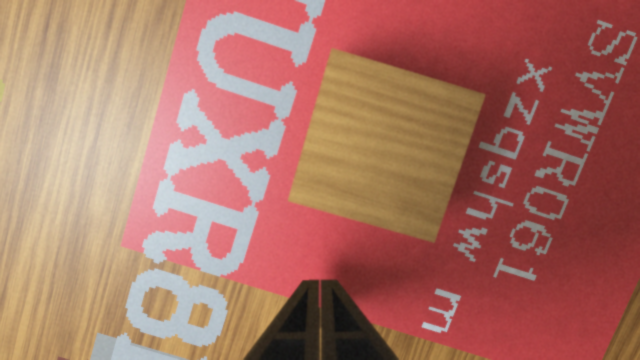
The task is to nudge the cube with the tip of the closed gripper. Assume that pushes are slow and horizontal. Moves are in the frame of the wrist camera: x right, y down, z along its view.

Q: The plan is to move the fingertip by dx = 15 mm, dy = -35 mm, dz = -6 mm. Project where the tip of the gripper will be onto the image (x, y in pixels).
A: (386, 160)

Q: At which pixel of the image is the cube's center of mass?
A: (375, 140)

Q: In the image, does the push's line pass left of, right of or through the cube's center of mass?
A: Right of it

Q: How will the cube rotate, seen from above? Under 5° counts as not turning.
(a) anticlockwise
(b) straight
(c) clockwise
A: a

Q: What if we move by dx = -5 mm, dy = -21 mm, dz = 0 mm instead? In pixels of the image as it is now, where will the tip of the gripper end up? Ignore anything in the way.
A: (300, 218)

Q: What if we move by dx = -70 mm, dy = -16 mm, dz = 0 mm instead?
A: (27, 239)
